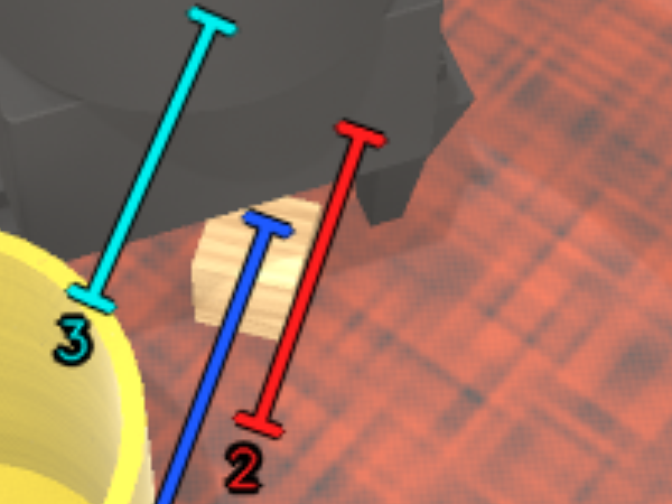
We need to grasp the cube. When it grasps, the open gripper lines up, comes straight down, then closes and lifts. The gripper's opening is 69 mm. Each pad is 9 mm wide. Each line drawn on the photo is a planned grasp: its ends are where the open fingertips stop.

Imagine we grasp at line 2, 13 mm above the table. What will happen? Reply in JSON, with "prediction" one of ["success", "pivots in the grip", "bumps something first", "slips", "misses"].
{"prediction": "success"}
